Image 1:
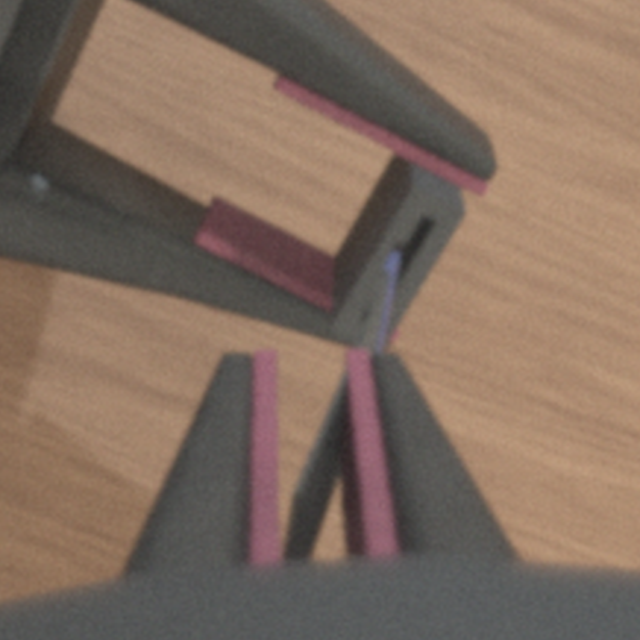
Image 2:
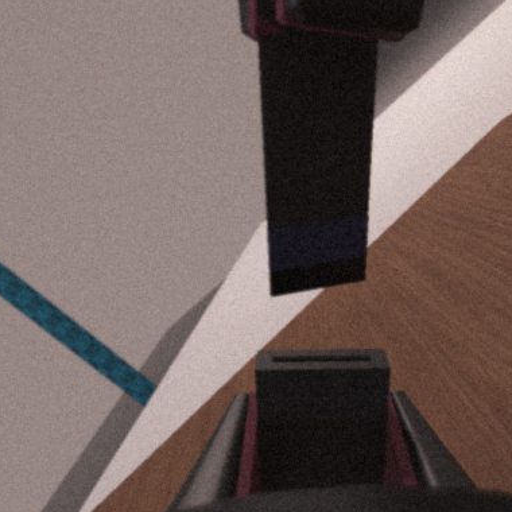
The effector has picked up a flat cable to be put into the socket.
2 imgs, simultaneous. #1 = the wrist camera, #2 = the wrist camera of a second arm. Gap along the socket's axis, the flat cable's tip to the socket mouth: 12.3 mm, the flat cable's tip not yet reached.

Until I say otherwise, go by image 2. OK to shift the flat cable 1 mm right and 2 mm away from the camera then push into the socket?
No. Tilt the flat cable's tail end 9.5° away from the camera, pivoting on its tip. Roll it 18.8° clockwise, as seen from its tail end. Then make that move, and guide it straight in.
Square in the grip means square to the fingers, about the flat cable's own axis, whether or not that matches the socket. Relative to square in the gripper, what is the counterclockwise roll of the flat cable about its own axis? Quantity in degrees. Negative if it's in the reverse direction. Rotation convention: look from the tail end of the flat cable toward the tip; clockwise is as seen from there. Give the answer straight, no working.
-8.2
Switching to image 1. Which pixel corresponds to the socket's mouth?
(396, 272)
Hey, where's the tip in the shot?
(388, 305)
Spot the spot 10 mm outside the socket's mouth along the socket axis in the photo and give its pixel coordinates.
(399, 308)
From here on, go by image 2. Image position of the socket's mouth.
(322, 358)
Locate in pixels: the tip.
(318, 287)
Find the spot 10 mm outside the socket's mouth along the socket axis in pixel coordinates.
(322, 298)
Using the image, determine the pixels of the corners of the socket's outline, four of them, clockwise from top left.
(273, 357), (369, 355), (371, 360), (273, 361)
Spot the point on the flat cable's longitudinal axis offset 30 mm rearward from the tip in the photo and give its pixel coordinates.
(319, 55)
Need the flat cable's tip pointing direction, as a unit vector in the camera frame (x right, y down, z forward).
[0.00, 0.84, 0.55]
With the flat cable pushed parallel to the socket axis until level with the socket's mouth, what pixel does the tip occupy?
(318, 363)
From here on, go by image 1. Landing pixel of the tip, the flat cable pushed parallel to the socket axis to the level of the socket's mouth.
(386, 261)
